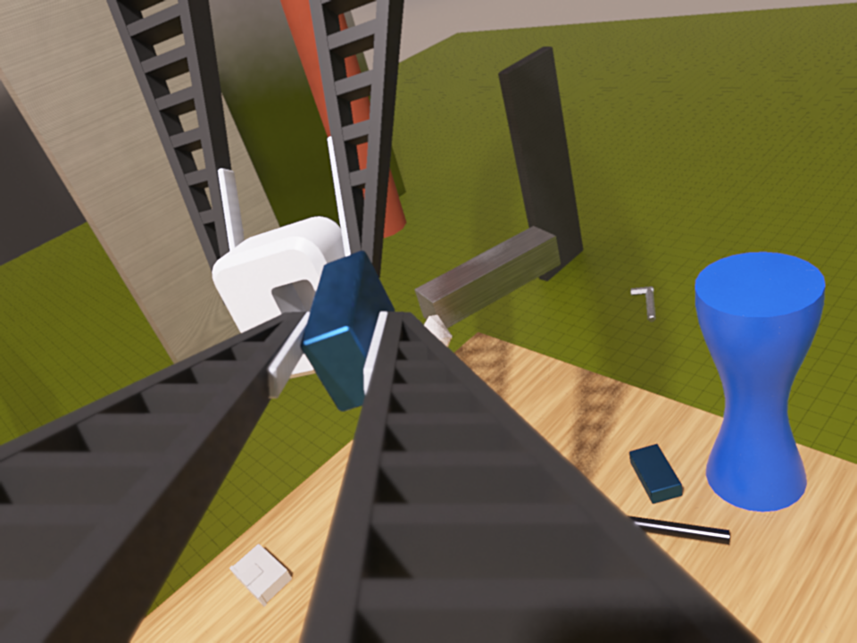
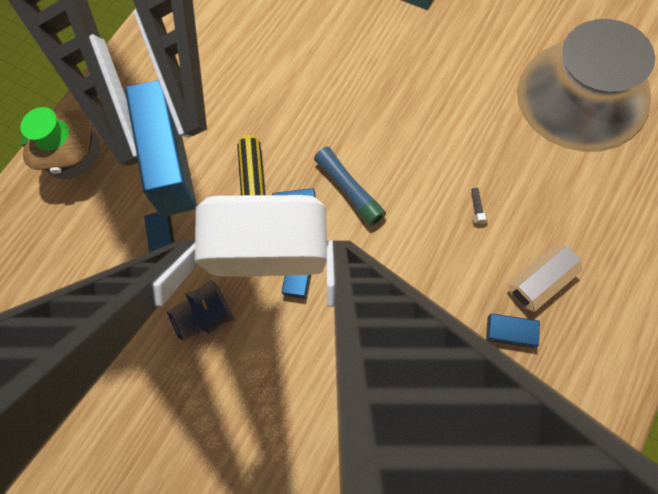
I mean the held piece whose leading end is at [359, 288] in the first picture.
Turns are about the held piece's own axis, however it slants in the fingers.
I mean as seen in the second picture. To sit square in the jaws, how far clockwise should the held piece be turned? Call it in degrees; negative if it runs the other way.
-22
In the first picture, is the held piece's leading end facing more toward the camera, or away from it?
Away
